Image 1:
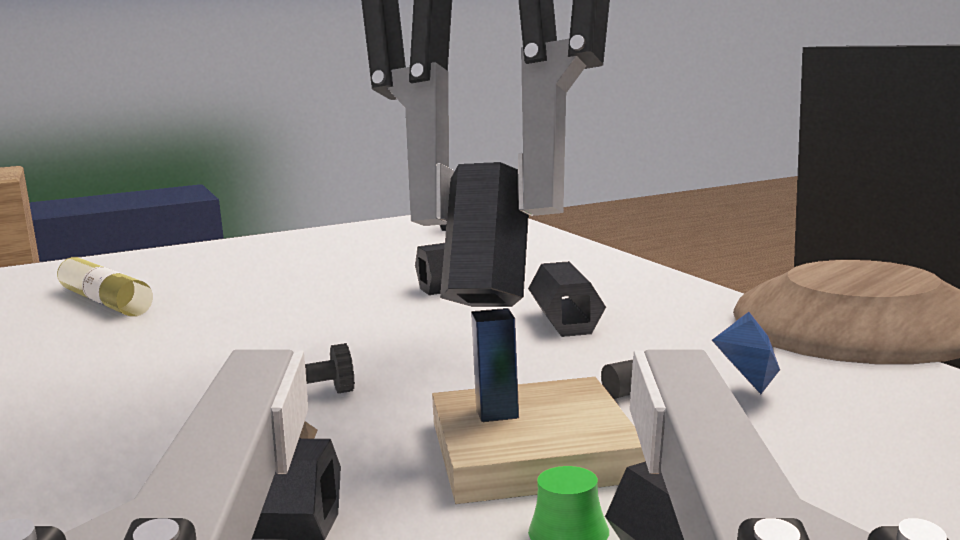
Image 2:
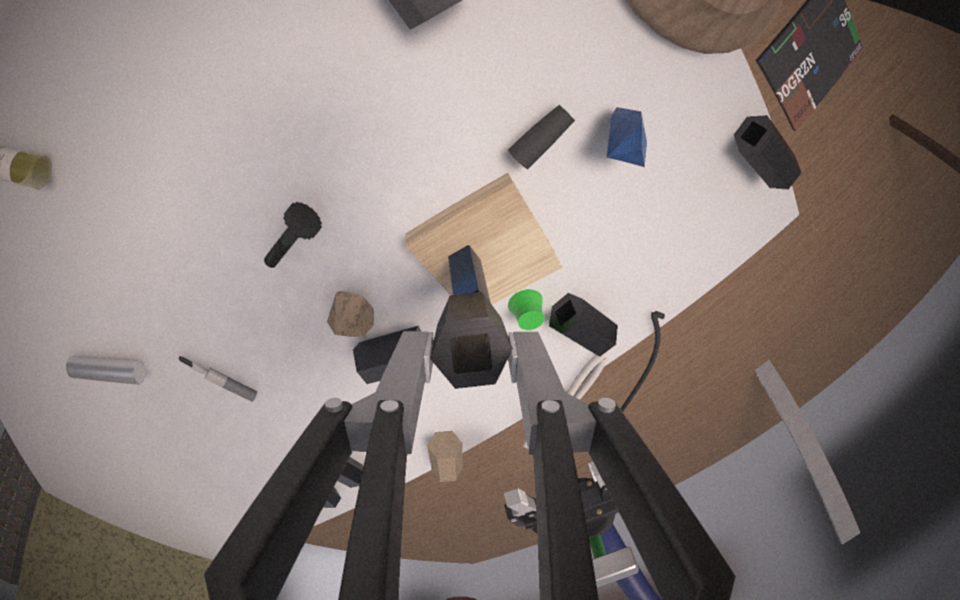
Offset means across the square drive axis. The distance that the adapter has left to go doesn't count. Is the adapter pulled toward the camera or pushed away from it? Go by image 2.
pushed
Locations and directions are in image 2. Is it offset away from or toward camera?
Away
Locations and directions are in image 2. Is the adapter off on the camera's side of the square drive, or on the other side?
the other side
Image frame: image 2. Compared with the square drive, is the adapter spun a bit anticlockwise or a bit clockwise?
clockwise
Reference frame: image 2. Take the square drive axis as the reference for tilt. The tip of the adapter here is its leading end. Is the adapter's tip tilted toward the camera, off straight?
No.
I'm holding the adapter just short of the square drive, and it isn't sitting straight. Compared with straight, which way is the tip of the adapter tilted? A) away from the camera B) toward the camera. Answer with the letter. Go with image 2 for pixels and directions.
A
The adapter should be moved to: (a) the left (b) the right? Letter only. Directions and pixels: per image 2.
b
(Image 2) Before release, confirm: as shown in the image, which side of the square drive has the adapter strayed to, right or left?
Left
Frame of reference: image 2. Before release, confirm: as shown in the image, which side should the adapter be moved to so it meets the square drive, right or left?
Right
